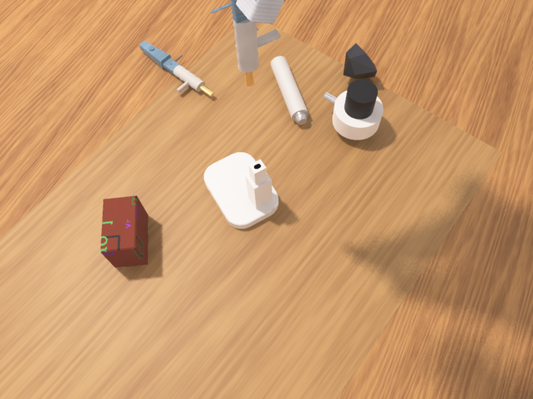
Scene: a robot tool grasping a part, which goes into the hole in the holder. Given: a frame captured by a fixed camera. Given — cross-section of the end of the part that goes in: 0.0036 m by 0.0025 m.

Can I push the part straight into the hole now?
Yes. It's lined up and straight, so push it straight in.

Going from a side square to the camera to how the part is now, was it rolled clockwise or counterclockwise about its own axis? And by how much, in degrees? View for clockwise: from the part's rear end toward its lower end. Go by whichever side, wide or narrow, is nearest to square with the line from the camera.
Can't tell exactly from this view: probably between 7 degrees clockwise and 35 degrees counterclockwise. A closer look or another angle would help.
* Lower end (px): (250,83)
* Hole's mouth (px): (257,166)
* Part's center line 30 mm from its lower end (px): (245,28)
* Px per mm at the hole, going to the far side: 1.6
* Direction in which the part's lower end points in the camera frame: [0.02, 0.45, 0.89]
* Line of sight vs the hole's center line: 31 degrees
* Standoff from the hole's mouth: 0.0678 m
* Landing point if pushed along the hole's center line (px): (257,166)
